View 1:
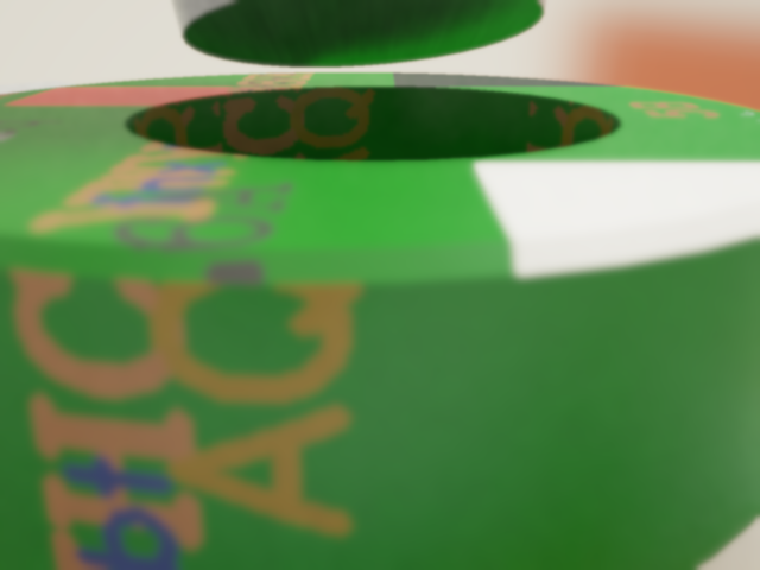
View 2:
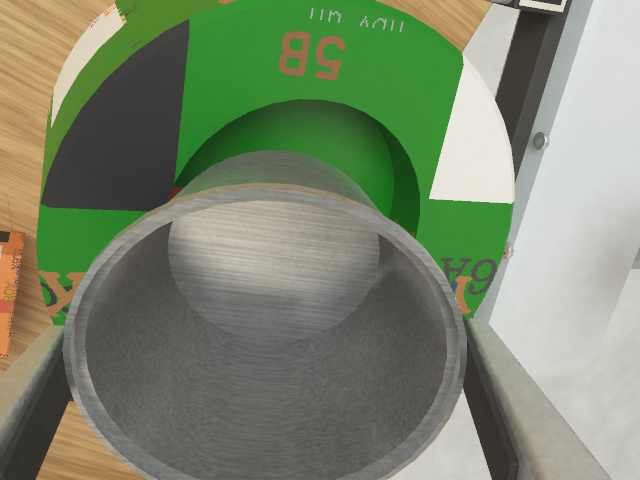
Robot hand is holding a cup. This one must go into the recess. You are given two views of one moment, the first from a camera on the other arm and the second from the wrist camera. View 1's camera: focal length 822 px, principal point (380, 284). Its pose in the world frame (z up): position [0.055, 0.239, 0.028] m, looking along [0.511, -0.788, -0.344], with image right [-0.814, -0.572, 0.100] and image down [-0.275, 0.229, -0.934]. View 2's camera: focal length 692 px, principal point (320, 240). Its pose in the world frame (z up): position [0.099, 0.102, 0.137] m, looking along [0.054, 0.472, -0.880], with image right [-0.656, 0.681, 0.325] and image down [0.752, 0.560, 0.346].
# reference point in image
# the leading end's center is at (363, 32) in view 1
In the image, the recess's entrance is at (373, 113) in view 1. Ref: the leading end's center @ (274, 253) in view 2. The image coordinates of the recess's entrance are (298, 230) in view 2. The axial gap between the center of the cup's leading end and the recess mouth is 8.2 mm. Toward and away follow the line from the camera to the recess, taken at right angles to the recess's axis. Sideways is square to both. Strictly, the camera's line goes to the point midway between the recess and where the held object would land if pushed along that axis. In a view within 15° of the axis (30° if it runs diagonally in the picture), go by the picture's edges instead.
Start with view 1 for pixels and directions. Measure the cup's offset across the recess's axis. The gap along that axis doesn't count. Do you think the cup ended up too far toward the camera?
No

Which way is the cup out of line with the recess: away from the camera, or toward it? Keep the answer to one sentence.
It is out of line away from the camera.
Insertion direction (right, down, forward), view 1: [0.00, 0.94, 0.34]

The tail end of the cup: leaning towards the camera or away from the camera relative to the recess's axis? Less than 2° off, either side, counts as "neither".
Away

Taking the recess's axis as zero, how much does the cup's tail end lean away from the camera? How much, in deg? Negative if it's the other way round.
16
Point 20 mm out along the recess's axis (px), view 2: (330, 279)
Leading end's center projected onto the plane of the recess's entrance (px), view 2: (264, 234)
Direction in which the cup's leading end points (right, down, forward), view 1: [0.07, 0.99, 0.07]

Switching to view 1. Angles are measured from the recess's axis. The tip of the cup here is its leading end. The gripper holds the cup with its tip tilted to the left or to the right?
The tip is tilted to the right.

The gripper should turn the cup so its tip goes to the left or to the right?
So the tip goes to the left.
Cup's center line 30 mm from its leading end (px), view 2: (268, 353)
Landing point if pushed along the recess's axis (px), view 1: (364, 105)
